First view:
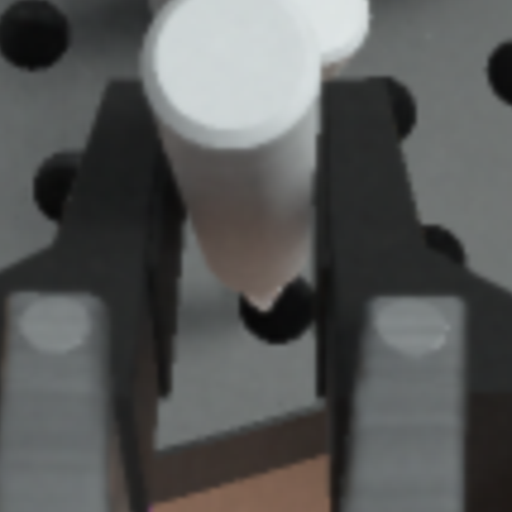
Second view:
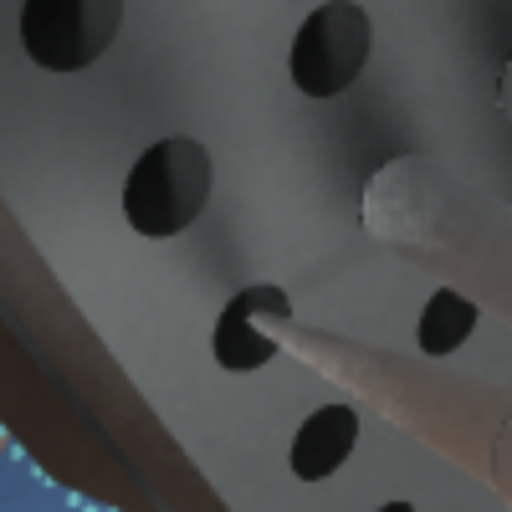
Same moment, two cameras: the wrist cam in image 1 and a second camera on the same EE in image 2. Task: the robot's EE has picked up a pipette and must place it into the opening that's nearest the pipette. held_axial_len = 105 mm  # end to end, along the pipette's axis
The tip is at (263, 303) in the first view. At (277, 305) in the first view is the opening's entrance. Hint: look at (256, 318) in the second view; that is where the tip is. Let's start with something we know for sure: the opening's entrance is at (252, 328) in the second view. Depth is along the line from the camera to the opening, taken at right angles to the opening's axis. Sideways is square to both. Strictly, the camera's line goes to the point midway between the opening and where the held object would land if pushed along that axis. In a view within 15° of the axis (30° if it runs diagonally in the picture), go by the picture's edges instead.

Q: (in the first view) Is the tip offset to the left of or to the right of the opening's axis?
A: Left

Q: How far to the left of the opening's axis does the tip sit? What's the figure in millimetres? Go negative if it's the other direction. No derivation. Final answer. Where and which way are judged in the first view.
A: 2.1

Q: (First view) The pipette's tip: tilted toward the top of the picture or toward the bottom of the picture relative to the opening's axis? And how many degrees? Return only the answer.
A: 1 deg down

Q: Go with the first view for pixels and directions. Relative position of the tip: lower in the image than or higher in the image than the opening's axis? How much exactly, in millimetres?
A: 0.0 mm

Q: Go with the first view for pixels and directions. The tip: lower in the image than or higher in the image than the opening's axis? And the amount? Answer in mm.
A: 0.0 mm
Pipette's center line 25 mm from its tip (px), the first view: (259, 273)
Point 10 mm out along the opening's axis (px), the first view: (290, 296)
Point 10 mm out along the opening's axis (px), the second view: (305, 368)
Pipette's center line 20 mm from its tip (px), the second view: (365, 371)
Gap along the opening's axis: 1.4 mm
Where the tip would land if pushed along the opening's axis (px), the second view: (249, 313)
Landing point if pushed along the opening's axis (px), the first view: (262, 304)
